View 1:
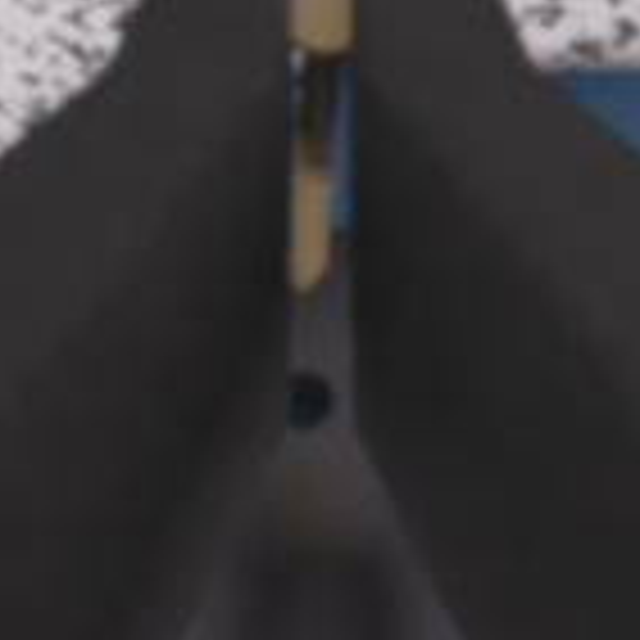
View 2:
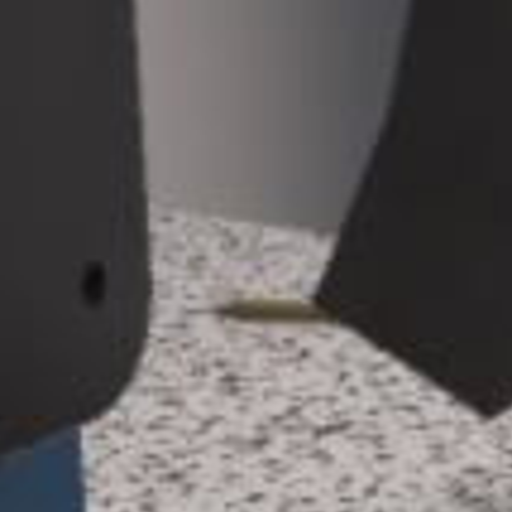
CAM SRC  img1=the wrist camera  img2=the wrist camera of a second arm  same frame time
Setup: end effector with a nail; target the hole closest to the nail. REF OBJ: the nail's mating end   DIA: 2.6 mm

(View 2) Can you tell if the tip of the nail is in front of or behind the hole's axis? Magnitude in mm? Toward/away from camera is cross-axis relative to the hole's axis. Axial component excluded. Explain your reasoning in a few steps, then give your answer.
View 2: tip at (210, 309), hole at (94, 284)
View 1: tip at (303, 287), hole at (304, 399)
Let g be the gap along the axis, d the offset away from view 2's camera, and s the offset downward in view 2
s ≈ 2.1 mm
In view 2 it looks 12.4 mm out along the axis: 0.84 g + 0.54 d = 12.4
In view 1 it looks 0.1 mm across the axis (right is positive): -0.97 d + 0.22 s = 0.1
Solving: g = 14.5 mm, d = 0.4 mm
Answer: behind, 0.4 mm
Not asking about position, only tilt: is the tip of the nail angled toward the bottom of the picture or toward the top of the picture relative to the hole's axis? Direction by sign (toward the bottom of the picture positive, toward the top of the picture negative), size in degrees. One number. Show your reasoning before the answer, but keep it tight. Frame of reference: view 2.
Tip at (210, 309)
10 mm back along its center line: (290, 312)
If it were straight, that would be at (292, 313)
The difference has a component of 0.9 px toward the top of the picture
At about 9.68 px/mm, that's 0.9 / 9.68 = 0.1 mm
Its tail end leans asin(0.1 / 10) = 1° that way, so its tip points toward the bottom of the picture
Answer: 1
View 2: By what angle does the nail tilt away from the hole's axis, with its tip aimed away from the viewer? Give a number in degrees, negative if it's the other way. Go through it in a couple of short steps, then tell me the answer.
Tip at (210, 309)
10 mm back along its center line: (290, 312)
If it were straight, that would be at (292, 313)
The difference has a component of 2.2 px toward the viewer
At about 4.59 px/mm, that's 2.2 / 4.59 = 0.5 mm
Its tail end leans asin(0.5 / 10) = 3° that way, so its tip points away from the viewer
Answer: 3
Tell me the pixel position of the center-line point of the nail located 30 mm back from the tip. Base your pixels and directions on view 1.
(321, 66)
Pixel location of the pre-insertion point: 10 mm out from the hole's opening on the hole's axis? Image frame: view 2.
(172, 288)
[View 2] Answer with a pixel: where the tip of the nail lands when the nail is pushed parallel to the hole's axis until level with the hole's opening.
(95, 304)
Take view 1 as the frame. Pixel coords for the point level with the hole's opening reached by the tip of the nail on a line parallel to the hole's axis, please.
(304, 372)
